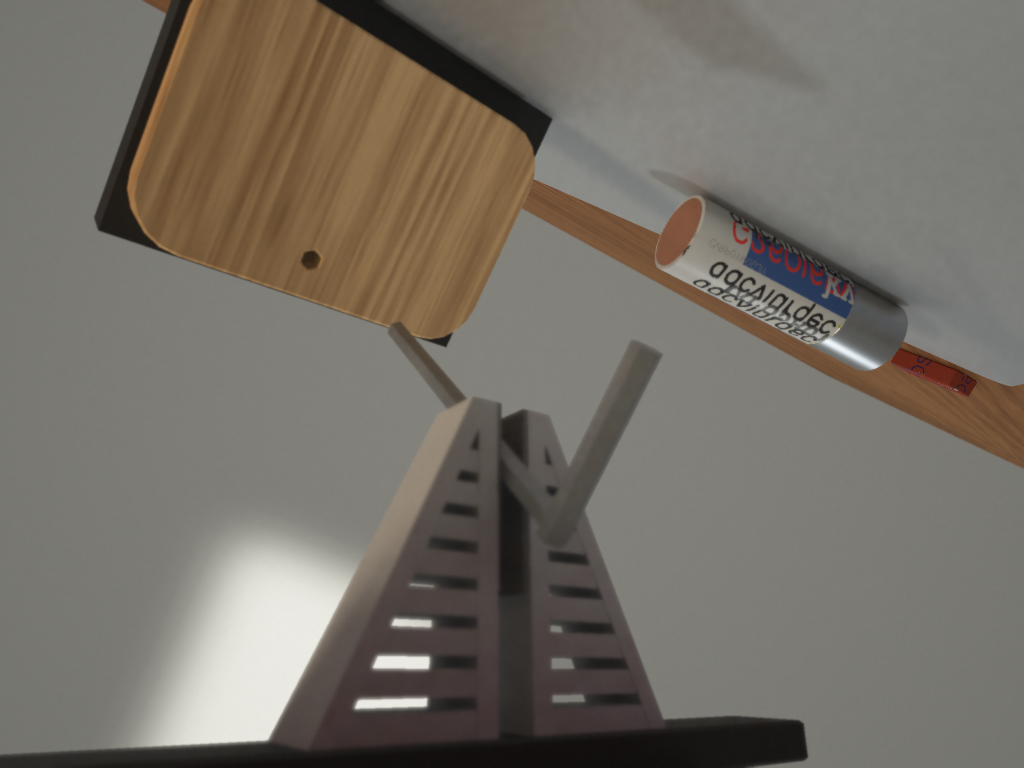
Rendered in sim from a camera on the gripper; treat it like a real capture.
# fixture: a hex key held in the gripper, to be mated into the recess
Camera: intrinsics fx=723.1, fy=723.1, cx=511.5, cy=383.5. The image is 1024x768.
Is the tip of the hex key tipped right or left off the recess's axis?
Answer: Right

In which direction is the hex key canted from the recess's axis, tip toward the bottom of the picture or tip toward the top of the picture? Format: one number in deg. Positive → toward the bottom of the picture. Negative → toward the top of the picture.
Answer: 1.4
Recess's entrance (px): (311, 260)
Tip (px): (396, 330)
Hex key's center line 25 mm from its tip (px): (436, 379)

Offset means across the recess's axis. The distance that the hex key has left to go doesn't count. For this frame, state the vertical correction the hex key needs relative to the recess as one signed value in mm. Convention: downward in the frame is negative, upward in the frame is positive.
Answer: +9.9 mm

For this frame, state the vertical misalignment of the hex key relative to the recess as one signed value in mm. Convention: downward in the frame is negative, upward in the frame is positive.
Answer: -9.9 mm
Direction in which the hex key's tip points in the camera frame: [-0.41, -0.40, 0.82]
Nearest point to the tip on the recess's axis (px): (347, 292)

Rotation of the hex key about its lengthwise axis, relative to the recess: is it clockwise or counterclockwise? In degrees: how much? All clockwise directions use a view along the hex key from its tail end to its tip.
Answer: 3.2° counterclockwise
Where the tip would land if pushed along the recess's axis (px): (357, 295)
